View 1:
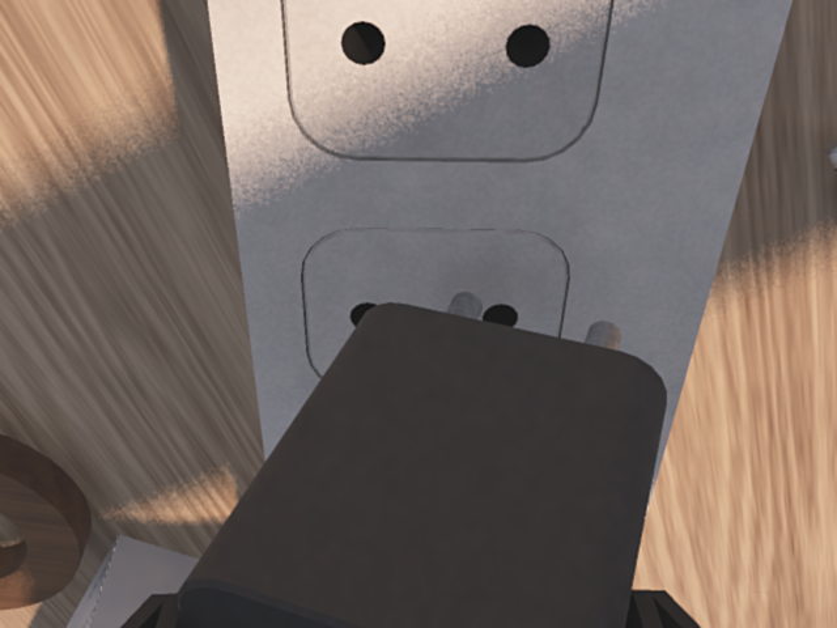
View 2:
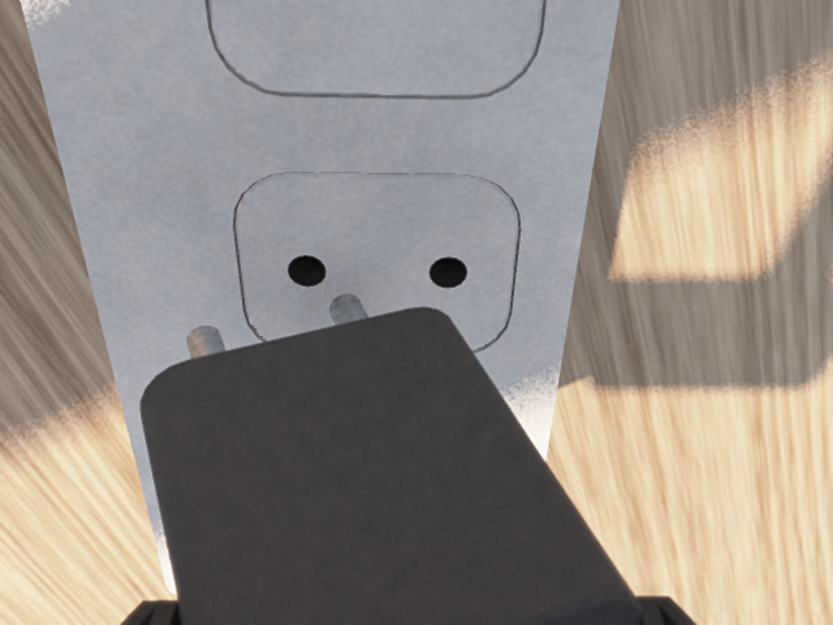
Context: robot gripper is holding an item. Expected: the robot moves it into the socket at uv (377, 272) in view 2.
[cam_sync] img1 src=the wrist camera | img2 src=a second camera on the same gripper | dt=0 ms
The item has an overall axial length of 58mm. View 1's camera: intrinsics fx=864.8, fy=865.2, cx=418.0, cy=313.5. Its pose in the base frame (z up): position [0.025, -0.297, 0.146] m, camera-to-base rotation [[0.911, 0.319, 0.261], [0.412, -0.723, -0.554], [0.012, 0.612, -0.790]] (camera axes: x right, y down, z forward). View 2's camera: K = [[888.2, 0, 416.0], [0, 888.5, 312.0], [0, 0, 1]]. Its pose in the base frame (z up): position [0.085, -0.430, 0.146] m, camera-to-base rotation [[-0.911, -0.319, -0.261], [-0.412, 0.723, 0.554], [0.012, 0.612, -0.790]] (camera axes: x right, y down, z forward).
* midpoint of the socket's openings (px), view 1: [434, 317]
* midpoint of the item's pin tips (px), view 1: [535, 316]
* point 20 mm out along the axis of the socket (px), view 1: [438, 415]
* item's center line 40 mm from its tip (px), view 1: [442, 542]
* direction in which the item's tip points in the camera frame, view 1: [0.34, -0.57, 0.75]
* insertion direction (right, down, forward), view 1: [-0.01, -0.61, 0.79]
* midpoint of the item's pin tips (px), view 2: [274, 320]
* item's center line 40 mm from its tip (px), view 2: [372, 555]
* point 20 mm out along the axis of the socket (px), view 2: [373, 370]
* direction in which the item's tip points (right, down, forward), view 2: [-0.36, -0.58, 0.73]
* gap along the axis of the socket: 5.2 mm
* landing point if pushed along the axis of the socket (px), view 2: [279, 296]
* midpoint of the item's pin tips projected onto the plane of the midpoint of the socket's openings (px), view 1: [531, 294]

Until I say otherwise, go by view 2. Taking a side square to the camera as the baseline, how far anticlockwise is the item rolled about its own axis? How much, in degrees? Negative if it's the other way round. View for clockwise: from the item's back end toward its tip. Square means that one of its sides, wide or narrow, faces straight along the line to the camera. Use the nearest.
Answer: -12

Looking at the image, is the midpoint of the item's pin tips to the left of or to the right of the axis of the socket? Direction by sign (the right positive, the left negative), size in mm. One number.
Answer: -12.9

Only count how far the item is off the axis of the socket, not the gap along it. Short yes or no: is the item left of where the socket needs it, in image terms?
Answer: Yes

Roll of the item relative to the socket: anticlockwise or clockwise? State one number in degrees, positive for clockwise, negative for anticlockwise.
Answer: -1

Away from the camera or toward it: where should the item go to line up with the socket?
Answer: Toward it

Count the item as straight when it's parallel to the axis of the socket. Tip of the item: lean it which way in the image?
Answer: Right

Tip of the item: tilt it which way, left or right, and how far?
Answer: 20° to the right

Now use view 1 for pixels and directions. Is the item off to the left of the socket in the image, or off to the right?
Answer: It's off to the right.

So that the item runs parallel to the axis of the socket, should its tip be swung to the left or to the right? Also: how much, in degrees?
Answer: left, 20°
